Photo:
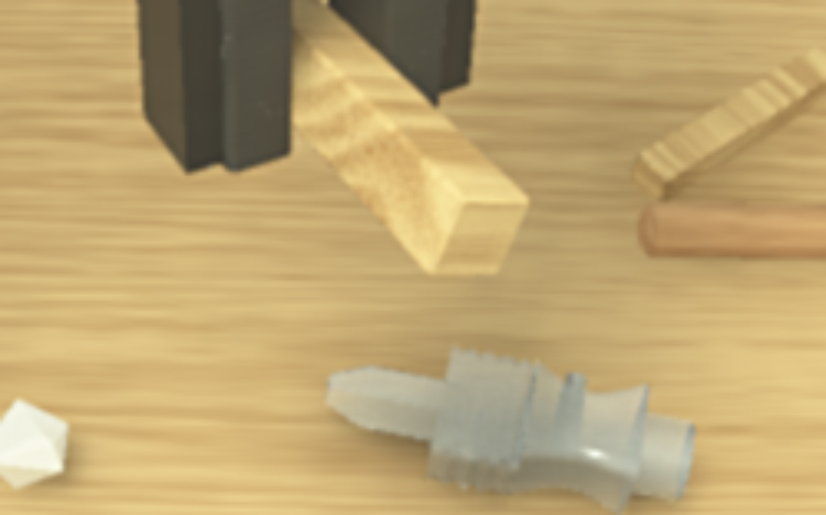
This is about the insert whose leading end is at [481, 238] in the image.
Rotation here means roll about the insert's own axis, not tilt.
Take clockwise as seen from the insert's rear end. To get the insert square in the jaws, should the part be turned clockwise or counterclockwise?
clockwise
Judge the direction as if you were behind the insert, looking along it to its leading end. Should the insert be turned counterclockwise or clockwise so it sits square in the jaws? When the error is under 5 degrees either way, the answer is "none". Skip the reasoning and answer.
clockwise
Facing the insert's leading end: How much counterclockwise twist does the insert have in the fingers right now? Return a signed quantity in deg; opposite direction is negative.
-22
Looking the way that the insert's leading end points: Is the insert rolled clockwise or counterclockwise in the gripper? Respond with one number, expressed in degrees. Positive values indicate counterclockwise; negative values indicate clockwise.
22
